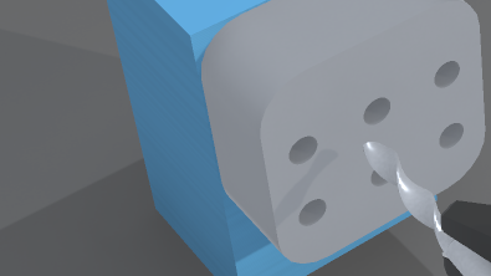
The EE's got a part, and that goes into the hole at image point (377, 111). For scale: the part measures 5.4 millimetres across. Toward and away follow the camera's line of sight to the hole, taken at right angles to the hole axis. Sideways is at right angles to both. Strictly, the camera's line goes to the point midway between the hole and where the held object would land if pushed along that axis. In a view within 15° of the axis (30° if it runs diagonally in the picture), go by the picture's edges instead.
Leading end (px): (373, 147)
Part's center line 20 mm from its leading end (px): (425, 208)
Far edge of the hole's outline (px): (384, 118)
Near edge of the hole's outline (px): (369, 104)
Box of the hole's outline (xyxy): [363, 97, 390, 125]
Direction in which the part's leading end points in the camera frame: [-0.58, -0.50, 0.64]
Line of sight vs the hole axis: 50°
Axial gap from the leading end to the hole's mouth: 8.4 mm
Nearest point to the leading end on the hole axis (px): (401, 133)
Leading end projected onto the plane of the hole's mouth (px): (349, 124)
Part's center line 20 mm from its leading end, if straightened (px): (433, 203)
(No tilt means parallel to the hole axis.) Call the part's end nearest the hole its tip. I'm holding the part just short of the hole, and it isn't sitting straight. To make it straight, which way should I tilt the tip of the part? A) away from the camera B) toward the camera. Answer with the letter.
B
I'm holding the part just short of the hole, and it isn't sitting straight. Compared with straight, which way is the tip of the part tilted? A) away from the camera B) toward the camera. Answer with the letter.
A
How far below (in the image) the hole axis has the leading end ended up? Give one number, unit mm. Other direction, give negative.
5.6
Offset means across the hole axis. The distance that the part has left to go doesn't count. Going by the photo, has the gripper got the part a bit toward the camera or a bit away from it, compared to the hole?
A bit toward the camera, 3.4 mm.
